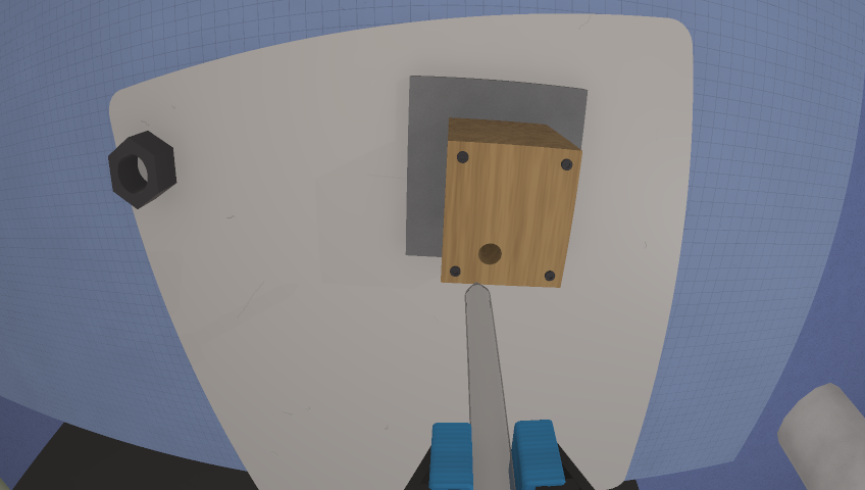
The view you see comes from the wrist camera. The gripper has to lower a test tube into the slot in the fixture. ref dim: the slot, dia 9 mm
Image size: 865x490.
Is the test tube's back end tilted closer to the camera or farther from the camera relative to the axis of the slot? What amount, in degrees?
0°
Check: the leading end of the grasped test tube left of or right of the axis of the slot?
left
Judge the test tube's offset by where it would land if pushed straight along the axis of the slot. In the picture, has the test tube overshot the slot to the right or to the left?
It has overshot to the left.
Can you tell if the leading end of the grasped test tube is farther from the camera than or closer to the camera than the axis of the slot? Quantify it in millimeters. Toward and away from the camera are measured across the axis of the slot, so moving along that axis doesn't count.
2 mm closer
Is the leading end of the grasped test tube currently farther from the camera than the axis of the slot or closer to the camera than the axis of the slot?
closer
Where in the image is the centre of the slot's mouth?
x=490, y=254
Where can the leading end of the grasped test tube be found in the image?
x=476, y=284
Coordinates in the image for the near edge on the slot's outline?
x=488, y=243
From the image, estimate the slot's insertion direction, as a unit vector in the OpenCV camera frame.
[0.04, -0.41, 0.91]
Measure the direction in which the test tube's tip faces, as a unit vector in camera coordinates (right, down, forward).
[0.04, -0.41, 0.91]
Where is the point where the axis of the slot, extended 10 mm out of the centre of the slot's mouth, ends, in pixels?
x=492, y=266
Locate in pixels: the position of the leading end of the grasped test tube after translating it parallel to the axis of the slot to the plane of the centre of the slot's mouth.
x=473, y=251
